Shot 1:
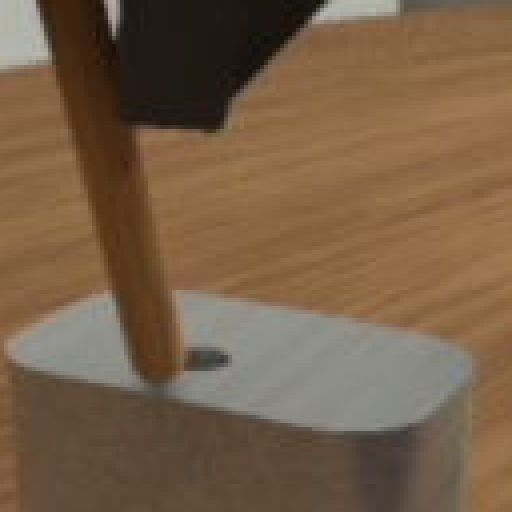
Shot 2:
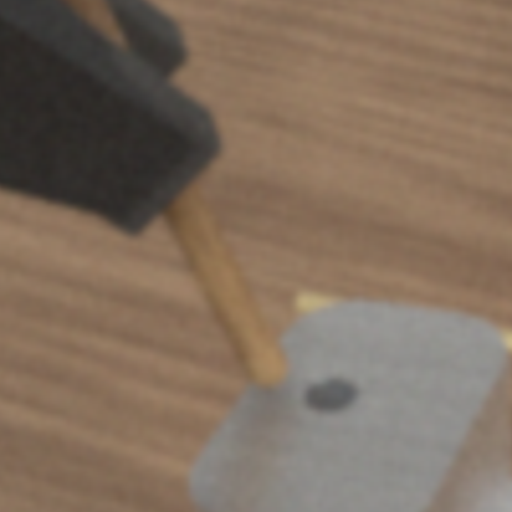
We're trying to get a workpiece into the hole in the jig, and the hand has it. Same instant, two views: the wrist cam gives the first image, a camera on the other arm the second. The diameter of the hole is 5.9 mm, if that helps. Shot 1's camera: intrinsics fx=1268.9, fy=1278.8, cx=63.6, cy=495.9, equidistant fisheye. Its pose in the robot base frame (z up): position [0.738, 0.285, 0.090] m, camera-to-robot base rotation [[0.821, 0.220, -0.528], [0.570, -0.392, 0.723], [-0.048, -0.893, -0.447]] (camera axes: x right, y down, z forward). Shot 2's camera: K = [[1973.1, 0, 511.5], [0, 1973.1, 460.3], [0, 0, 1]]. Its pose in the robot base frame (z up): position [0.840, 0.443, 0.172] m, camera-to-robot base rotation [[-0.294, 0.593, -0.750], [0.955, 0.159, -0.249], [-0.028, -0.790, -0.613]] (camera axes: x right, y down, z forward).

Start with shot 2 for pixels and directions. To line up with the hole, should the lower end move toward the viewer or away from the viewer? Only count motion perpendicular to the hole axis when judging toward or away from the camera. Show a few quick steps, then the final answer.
Shot 2: lower end at (275, 383), hole at (330, 394)
Shot 1: lower end at (162, 377), hole at (196, 357)
Let g be the gap along the axis, d the offset away from shot 2's camera, and s the offset to the right in shot 2
s ≈ -5.4 mm
In shot 2 it looks 1.6 mm out along the axis: 0.81 g + 0.58 d + 0.01 s = 1.6
In shot 1 it looks -2.8 mm across the axis (right is positive): -1.0 d + 0.07 s = -2.8
Solving: g = 0.3 mm, d = 2.4 mm
So: toward
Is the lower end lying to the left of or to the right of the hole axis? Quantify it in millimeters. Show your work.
Lower end at (275, 383), hole at (330, 394)
Gap along the axis ≈ 0.3 mm
Pushed straight in, it lands at (276, 386)
Its miss has a component of 52.8 px to the left
Scale that way ≈ 9.69 px/mm
Offset = 52.8 / 9.69 = 5.4 mm
So: 5.4 mm left
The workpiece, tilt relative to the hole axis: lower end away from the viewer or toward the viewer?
toward
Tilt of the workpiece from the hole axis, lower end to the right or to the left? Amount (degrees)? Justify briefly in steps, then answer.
Lower end at (275, 383)
30 mm back along its center line: (144, 133)
If it were straight, that would be at (243, 125)
The difference has a component of 101.1 px to the left
At about 10.57 px/mm, that's 101.1 / 10.57 = 9.6 mm
Its back end leans asin(9.6 / 30) = 19° that way, so its lower end points to the right
So: 19 deg right
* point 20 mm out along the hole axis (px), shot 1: (192, 123)
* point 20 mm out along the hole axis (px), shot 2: (312, 227)
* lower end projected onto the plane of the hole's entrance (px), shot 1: (162, 380)
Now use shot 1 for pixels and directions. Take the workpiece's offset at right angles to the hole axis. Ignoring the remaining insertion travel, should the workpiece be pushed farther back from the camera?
Yes.
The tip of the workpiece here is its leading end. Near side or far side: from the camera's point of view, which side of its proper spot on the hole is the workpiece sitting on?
Near side
